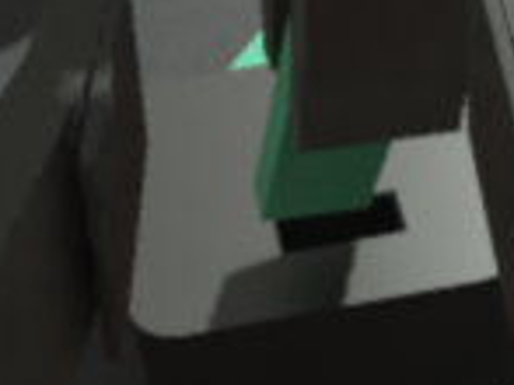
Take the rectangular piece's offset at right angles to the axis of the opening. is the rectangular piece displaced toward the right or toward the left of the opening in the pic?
toward the left

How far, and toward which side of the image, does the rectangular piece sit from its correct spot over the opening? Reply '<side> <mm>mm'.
left 4.1mm

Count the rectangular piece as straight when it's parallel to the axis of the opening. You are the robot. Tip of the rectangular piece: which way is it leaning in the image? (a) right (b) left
b

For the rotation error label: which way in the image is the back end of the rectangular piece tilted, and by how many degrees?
Right, 12°

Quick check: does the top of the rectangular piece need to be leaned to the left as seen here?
Yes.

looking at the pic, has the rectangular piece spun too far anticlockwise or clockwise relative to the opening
anticlockwise

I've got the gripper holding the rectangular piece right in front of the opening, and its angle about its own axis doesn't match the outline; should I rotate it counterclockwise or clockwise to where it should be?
Rotate it 4° clockwise.

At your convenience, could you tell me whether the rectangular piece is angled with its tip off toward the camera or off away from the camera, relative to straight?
Away

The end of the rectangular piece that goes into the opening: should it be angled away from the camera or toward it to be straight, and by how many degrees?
Toward the camera, 21°

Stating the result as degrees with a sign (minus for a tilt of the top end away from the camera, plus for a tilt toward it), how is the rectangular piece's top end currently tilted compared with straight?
+21°
